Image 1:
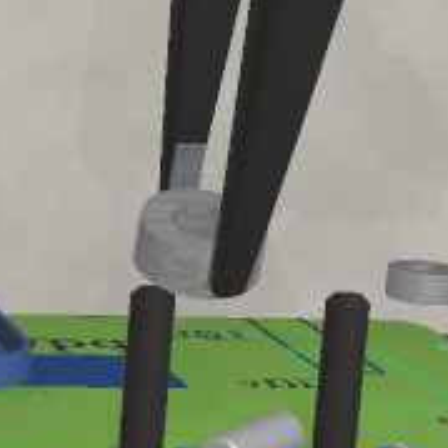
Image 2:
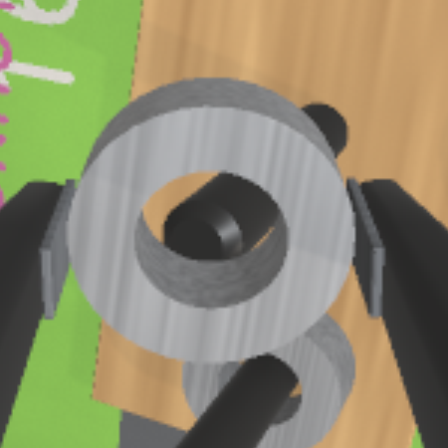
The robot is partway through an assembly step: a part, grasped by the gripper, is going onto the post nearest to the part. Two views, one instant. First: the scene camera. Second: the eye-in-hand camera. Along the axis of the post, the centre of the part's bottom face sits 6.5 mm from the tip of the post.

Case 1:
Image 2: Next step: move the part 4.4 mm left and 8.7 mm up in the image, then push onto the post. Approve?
No. That move goes the wrong way. Tilt the part's back end 21° left and 3° up in the image, pivoting on its leading end. Shift the part 4.4 mm left and 8.7 mm down in the image. Then guide it straight on.

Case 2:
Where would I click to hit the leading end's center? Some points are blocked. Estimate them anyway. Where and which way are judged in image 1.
(196, 265)

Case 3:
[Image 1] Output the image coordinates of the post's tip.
(153, 287)

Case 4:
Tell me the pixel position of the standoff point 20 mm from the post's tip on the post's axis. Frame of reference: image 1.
(160, 206)

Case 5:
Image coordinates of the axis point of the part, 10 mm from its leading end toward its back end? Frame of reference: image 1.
(202, 230)

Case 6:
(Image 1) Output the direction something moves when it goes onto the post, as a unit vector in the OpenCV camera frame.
[-0.08, 0.98, 0.19]

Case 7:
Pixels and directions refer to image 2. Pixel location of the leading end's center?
(211, 200)

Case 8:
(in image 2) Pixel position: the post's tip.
(196, 245)

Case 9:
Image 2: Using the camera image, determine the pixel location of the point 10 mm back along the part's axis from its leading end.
(211, 232)

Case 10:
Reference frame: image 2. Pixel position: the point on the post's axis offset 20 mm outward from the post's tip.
(130, 302)

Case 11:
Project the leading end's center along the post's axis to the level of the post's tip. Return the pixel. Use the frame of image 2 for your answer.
(229, 184)

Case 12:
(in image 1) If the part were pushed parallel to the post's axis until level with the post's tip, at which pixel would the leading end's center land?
(193, 291)
